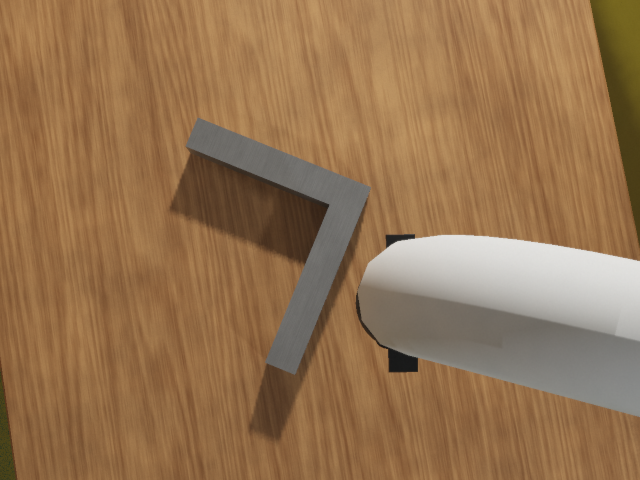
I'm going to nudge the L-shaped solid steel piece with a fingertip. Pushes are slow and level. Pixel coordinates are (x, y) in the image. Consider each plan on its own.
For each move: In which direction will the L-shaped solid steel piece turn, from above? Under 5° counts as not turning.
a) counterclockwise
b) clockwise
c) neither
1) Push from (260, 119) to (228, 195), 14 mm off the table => a
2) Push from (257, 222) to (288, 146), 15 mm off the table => b
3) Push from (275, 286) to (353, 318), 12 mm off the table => a
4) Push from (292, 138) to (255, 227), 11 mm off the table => a
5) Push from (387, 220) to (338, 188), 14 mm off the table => a
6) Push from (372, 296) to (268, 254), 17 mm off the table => b
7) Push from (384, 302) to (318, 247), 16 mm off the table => c
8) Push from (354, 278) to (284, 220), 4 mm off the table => c
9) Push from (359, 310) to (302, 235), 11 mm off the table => c
